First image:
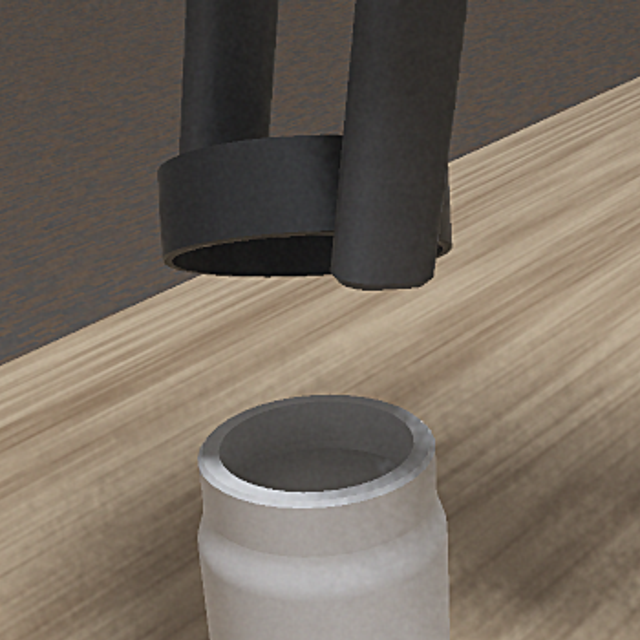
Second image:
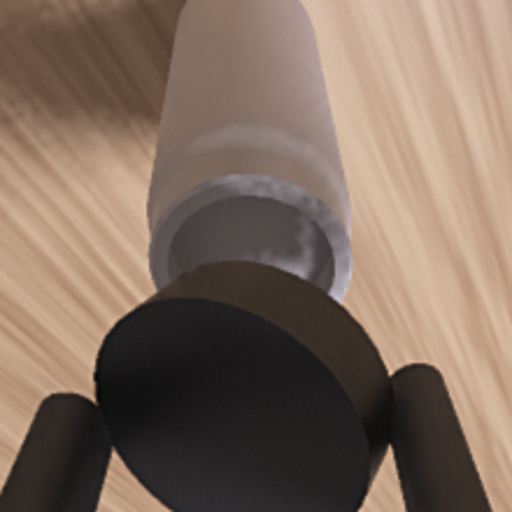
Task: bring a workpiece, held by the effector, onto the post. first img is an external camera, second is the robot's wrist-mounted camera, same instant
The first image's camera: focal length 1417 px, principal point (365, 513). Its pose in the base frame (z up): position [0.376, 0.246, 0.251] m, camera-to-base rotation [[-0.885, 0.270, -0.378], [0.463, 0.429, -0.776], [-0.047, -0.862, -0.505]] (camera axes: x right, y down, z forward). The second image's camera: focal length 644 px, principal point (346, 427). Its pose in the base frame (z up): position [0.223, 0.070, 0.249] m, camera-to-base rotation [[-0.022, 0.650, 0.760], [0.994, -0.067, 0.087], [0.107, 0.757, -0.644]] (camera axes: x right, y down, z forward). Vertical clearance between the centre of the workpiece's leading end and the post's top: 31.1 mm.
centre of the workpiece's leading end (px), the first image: (307, 257)
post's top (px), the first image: (316, 444)
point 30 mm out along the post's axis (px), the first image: (303, 262)
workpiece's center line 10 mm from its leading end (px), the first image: (304, 188)
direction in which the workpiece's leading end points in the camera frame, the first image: [0.05, 1.00, 0.03]
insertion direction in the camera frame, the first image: [0.05, 0.86, 0.50]
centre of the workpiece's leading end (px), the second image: (264, 391)
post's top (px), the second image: (252, 272)
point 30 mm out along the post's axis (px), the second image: (255, 388)
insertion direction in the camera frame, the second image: [-0.11, -0.76, 0.64]
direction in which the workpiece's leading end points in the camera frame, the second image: [0.32, -0.56, 0.77]
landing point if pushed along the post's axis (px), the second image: (260, 270)
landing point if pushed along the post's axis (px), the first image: (321, 447)
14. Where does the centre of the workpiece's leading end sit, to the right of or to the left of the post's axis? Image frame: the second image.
right
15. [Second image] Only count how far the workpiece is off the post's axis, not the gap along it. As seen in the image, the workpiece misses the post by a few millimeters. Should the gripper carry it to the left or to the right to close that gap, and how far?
To the left, 1.3 mm
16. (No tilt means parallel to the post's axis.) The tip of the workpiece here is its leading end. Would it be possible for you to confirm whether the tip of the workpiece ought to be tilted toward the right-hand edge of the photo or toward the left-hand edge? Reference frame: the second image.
It ought to be tilted toward the left-hand edge.
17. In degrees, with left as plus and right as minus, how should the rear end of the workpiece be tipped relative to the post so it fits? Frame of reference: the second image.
-25.8°
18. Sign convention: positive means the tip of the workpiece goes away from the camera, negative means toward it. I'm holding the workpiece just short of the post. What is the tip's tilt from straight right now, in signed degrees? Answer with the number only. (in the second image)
12.0
